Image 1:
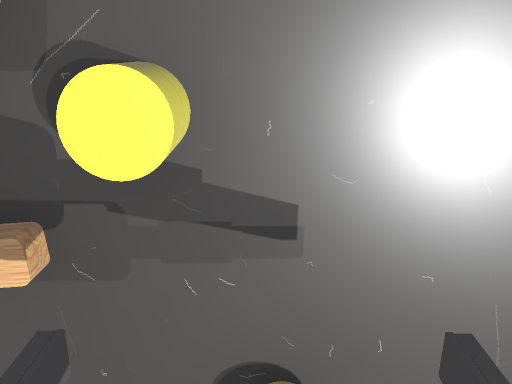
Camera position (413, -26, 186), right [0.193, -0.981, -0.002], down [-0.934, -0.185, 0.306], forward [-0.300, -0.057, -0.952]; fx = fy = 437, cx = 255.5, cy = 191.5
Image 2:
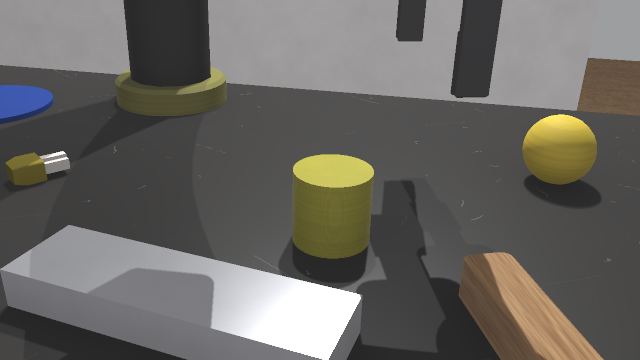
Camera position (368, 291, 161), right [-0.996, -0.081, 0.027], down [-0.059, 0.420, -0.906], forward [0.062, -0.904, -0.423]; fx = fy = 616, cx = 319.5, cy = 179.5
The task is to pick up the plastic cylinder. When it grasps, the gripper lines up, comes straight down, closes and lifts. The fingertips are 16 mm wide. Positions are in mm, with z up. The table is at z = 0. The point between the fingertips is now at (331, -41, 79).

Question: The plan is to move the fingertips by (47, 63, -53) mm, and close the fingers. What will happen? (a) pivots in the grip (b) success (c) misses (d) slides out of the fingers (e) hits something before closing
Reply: b

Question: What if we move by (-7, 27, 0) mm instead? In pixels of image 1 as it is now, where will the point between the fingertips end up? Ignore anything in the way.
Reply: (160, 355)
